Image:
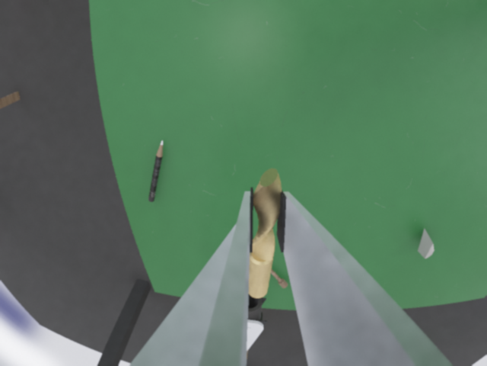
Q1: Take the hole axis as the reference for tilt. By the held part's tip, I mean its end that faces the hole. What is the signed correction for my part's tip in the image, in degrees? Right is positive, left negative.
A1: 2°
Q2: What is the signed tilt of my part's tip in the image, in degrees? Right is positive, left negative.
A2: -2°
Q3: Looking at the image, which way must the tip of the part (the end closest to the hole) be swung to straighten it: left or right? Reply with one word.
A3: right
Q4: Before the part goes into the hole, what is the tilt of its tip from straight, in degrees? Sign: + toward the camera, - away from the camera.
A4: -5°
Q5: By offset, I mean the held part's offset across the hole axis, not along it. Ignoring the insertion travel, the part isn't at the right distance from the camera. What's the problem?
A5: It's too close to the camera.
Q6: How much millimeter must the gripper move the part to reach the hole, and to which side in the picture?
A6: 5.0 mm to the left
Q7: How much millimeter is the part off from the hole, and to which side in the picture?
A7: 5.0 mm to the right
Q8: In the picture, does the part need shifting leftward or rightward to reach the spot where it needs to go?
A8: It needs shifting leftward.
